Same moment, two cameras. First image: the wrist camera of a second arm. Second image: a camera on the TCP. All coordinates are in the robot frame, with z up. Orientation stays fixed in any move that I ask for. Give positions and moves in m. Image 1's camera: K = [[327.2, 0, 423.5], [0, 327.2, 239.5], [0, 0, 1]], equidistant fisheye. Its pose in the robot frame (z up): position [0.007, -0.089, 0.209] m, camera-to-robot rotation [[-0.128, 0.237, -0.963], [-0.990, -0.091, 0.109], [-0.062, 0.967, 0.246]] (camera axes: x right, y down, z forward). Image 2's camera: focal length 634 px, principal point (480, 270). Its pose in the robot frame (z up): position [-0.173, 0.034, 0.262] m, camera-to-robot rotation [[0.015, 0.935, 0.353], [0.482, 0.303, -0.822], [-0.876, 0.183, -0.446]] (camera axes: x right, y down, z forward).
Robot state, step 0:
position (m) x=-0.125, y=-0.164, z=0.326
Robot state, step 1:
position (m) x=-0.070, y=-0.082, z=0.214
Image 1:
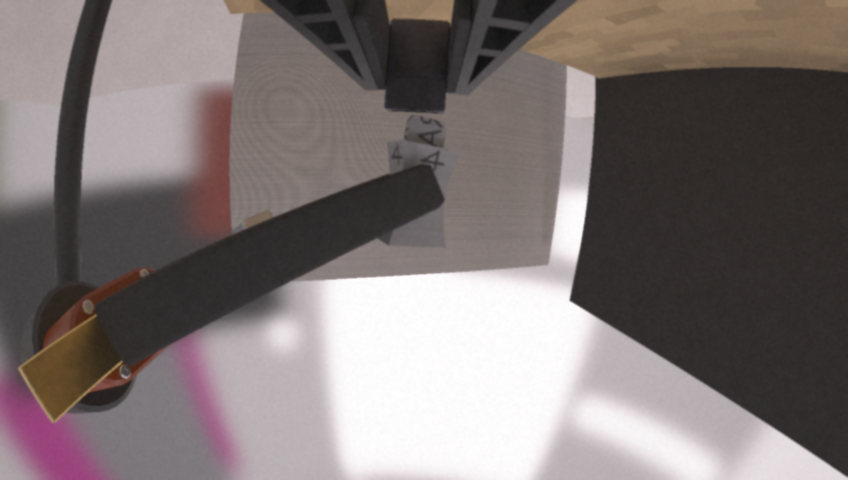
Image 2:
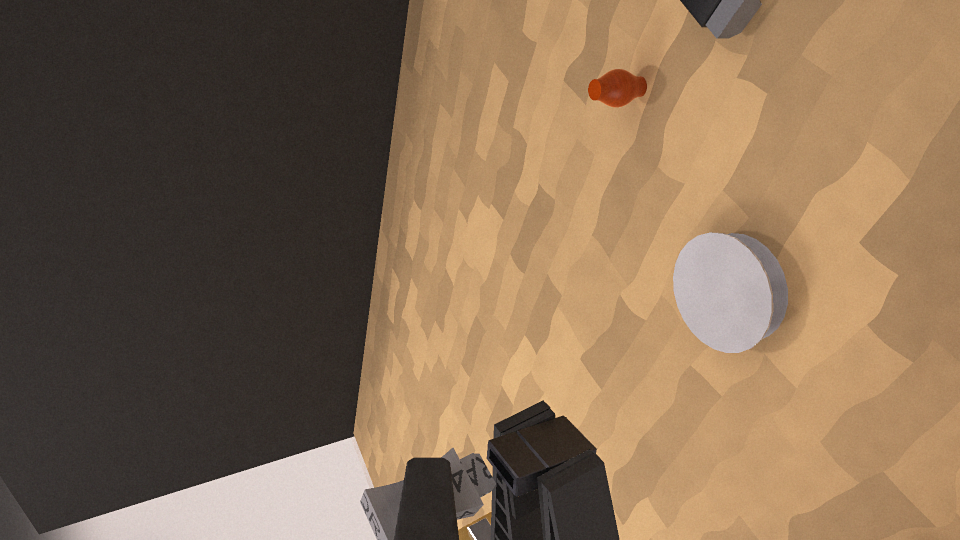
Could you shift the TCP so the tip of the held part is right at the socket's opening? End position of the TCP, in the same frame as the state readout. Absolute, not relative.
x=-0.072, y=-0.078, z=0.212
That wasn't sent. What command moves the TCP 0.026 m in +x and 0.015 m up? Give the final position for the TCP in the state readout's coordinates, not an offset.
x=-0.044, y=-0.082, z=0.229
